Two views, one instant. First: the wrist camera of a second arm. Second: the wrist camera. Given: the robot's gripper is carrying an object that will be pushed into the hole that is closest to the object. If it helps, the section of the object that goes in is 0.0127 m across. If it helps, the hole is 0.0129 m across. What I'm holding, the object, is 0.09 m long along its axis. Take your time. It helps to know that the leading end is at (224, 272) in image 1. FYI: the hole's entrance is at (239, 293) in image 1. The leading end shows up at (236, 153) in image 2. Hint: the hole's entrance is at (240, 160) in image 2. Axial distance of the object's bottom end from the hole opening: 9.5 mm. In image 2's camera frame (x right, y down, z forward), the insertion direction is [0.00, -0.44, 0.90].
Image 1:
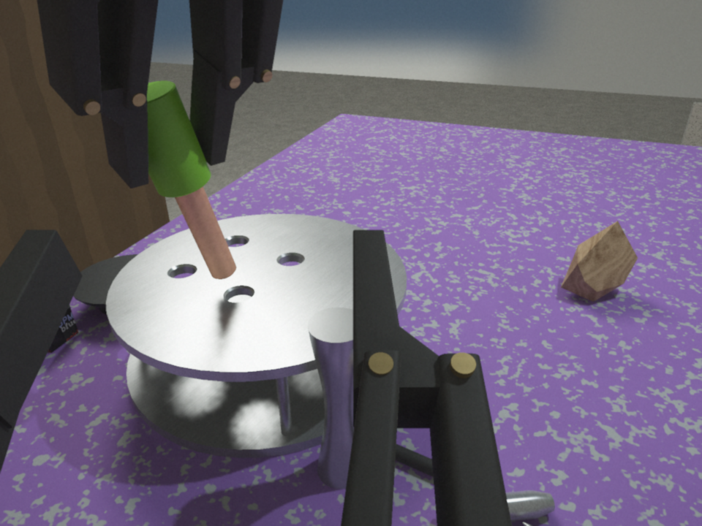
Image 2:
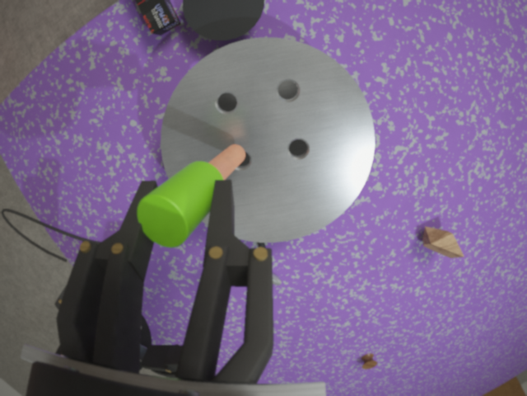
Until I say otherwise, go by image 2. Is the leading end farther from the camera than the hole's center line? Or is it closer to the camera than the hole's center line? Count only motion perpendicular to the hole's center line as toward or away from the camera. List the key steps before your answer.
Image 2: leading end at (236, 153), hole at (240, 160)
Image 1: leading end at (224, 272), hole at (239, 293)
Let g be the gap along the axis, d the offset away from image 2's camera, and s the offset to the right in image 2
s ≈ -3.7 mm
In image 2 it looks -3.4 mm out along the axis: 0.33 g + 0.94 d + 0.03 s = -3.4
In image 1 it looks 11.0 mm out along the axis: 0.85 g - 0.51 d + 0.15 s = 11.0
Solving: g = 9.5 mm, d = -6.8 mm
=> closer

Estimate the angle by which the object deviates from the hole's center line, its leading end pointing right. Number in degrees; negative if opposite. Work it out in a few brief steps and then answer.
Leading end at (236, 153)
50 mm back along its center line: (203, 183)
If it were straight, that would be at (227, 185)
The difference has a component of 24.3 px left
At about 2.06 px/mm, that's 24.3 / 2.06 = 11.8 mm
Its tail end leans asin(11.8 / 50) = 14° that way, so its leading end points right
=> 14

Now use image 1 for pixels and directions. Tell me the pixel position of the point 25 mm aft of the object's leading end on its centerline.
(206, 230)

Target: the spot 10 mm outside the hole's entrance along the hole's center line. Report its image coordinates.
(236, 275)

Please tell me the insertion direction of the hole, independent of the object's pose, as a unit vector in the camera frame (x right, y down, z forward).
[0.01, 0.87, 0.50]

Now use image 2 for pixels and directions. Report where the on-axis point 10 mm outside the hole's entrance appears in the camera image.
(239, 165)

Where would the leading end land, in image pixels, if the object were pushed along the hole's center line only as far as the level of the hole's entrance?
(237, 149)

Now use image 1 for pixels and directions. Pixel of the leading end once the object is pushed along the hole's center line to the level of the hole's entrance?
(227, 288)

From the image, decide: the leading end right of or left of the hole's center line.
left

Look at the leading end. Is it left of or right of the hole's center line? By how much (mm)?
5.4 mm left
